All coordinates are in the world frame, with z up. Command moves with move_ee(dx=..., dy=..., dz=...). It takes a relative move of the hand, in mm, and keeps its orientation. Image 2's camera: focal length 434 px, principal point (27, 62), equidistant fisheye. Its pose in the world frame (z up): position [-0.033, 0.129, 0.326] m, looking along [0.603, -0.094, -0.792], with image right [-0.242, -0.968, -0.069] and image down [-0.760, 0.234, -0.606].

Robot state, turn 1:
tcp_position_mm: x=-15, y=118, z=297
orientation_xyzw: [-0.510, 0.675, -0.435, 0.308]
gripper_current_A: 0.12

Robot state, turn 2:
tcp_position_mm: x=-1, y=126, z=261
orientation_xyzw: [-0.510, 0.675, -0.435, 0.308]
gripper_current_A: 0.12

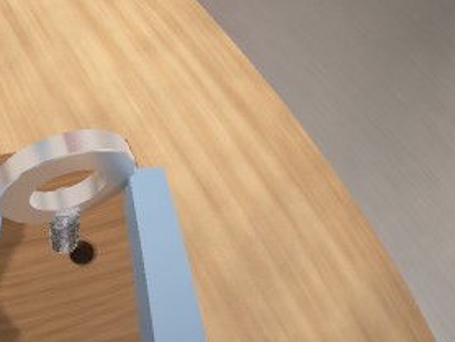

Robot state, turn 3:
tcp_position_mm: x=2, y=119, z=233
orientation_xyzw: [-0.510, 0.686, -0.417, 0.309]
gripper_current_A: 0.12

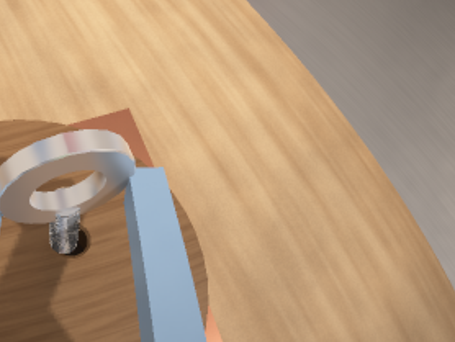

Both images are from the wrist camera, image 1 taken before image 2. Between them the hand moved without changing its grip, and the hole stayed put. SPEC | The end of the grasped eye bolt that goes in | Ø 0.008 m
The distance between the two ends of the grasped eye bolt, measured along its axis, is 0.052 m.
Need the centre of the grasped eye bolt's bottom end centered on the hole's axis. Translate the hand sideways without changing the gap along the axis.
move_ee(dx=0, dy=-2, dz=0)
